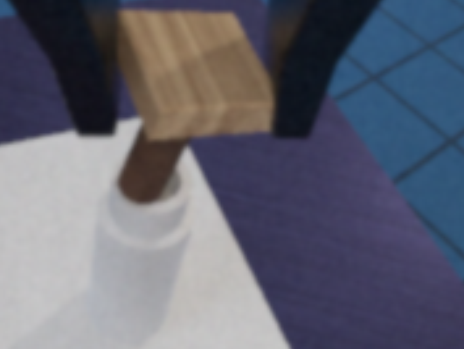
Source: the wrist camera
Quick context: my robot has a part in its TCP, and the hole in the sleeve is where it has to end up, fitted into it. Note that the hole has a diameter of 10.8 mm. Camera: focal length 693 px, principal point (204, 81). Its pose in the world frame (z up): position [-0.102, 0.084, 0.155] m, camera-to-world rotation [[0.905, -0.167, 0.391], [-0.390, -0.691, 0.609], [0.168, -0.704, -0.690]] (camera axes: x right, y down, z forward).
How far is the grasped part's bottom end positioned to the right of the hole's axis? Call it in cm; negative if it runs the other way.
-0.20

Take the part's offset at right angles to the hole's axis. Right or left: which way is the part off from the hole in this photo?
It's off to the left.

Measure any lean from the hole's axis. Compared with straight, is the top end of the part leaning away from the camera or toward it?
Away

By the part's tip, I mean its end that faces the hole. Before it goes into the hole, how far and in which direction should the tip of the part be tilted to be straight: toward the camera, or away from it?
2.1° away from the camera

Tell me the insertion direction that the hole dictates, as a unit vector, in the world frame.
[0.00, 0.00, -1.00]

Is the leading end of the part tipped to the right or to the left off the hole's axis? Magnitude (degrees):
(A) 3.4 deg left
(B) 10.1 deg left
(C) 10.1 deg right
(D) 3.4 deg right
B

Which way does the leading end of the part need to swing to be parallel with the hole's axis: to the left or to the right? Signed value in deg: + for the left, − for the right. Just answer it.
-10.1

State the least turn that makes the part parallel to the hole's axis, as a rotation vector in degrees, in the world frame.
[-3, -10, 0]

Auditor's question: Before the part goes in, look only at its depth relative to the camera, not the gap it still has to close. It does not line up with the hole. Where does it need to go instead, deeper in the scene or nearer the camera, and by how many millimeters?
Deeper in the scene, 2.4 mm

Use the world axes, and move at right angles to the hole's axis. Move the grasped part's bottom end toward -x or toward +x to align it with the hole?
+x

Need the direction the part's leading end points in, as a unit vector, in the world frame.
[-0.17, 0.05, -0.98]
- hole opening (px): (152, 179)
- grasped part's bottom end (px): (140, 184)
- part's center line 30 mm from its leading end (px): (196, 67)
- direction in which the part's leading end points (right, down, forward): [-0.34, 0.69, 0.64]

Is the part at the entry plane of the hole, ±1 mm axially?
yes
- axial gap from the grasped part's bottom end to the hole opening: 0.09 cm
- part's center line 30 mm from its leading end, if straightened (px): (161, 63)
